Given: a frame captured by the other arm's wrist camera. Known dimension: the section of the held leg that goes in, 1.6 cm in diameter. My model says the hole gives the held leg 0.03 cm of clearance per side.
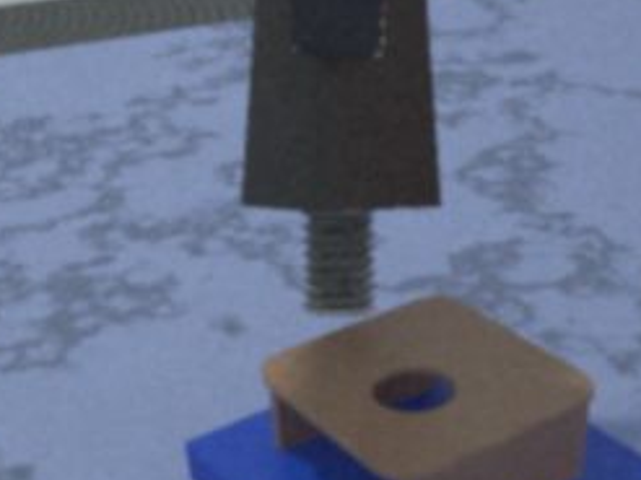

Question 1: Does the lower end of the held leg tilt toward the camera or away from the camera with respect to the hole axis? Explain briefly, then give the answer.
If it were straight, the held leg would be seen about 62° from end-on
It's seen about 82° from end-on
Its upper end leans 82 - 62 = 20° away from the camera, so its lower end points toward the camera
Answer: toward

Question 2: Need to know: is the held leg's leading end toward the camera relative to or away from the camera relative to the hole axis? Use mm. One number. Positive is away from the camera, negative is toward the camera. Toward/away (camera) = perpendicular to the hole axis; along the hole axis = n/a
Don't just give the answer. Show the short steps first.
Lower end at (339, 311), hole at (413, 387)
Gap along the axis ≈ 5.0 mm
Pushed straight in, it lands at (340, 332)
Its miss has a component of 57.8 px away from the camera
Scale that way ≈ 2.54 px/mm
Offset = 57.8 / 2.54 = 22.8 mm
Answer: 22.8

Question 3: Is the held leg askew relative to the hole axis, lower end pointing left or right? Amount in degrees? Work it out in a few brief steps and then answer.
Lower end at (339, 311)
30 mm back along its center line: (339, 159)
If it were straight, that would be at (332, 171)
The difference has a component of 6.2 px right
At about 5.1 px/mm, that's 6.2 / 5.1 = 1.2 mm
Its upper end leans asin(1.2 / 30) = 2° that way, so its lower end points left
Answer: left, 2°
